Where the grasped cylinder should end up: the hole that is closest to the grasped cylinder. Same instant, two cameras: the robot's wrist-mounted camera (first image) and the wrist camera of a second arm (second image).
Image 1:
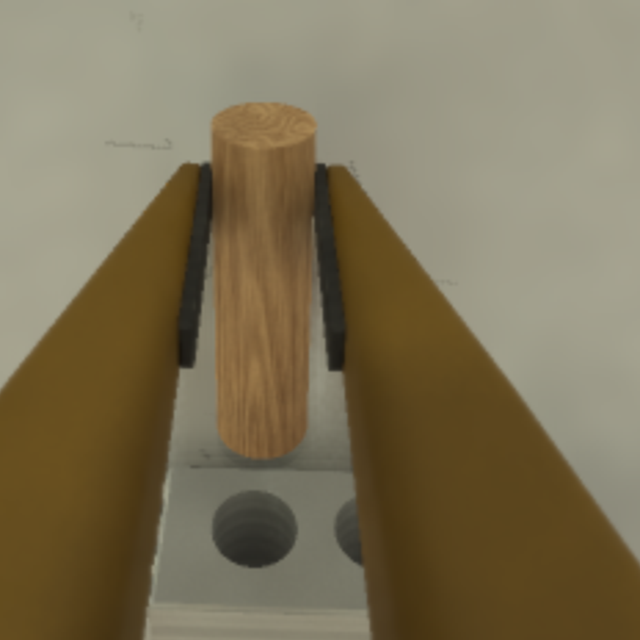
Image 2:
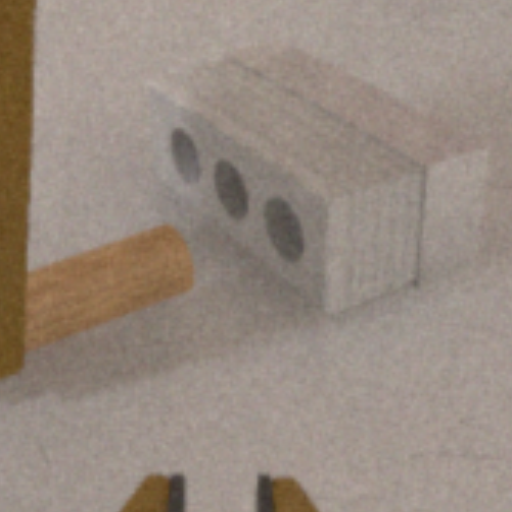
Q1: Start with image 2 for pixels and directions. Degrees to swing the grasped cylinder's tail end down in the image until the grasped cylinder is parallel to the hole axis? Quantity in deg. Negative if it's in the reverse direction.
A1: 0
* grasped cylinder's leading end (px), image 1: (261, 422)
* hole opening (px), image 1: (254, 527)
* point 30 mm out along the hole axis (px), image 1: (255, 395)
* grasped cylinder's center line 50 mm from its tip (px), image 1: (263, 151)
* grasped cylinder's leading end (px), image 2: (176, 257)
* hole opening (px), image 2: (283, 229)
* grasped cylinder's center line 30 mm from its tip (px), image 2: (44, 305)
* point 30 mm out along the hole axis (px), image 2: (161, 272)
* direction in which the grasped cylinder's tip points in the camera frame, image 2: [0.86, -0.35, 0.37]
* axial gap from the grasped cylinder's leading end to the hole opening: 25.8 mm
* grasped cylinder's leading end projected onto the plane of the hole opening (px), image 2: (280, 221)
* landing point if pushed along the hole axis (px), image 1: (260, 535)
